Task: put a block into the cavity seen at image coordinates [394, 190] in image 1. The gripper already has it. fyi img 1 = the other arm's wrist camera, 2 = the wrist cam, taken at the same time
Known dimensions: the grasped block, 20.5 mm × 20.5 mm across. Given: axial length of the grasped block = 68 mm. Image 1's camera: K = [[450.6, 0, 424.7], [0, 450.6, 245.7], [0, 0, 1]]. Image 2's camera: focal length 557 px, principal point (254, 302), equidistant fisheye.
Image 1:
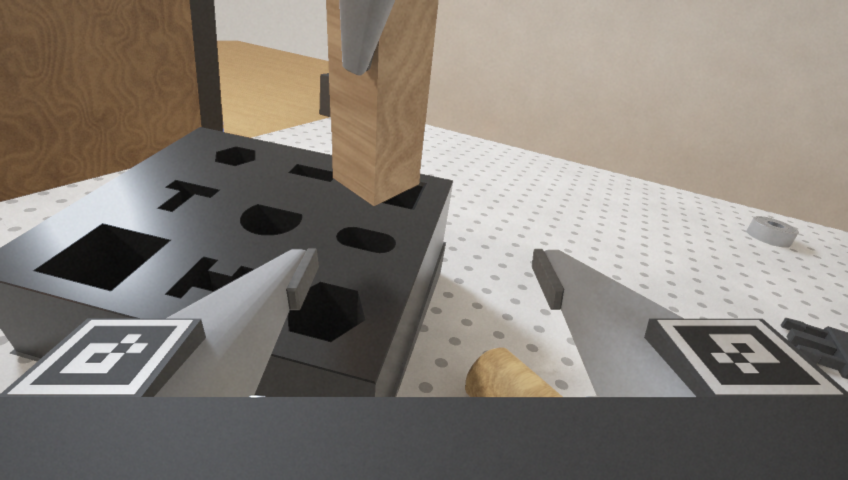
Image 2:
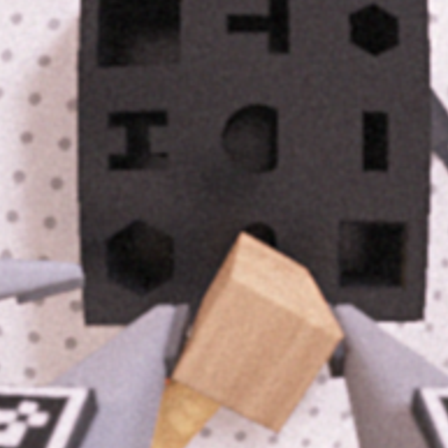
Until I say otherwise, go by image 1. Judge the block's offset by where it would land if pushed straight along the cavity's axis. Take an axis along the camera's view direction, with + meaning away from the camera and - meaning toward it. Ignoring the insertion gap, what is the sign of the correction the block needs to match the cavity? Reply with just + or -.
+
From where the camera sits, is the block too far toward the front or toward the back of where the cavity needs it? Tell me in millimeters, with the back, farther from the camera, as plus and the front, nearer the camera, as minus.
-40.4 mm
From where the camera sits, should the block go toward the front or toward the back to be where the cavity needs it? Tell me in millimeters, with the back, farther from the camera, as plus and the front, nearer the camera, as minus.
+40.4 mm
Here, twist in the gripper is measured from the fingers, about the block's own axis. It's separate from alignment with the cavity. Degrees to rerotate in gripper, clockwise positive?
-30°
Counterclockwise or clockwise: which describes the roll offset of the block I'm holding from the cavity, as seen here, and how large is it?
Clockwise, 30°.
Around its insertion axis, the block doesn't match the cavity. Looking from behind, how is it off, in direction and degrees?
Clockwise by 30°
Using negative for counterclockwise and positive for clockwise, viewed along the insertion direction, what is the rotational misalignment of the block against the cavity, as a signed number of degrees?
+30°
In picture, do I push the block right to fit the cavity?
Yes
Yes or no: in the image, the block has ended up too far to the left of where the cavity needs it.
Yes
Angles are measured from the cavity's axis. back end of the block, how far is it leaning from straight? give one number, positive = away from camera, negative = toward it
-3°
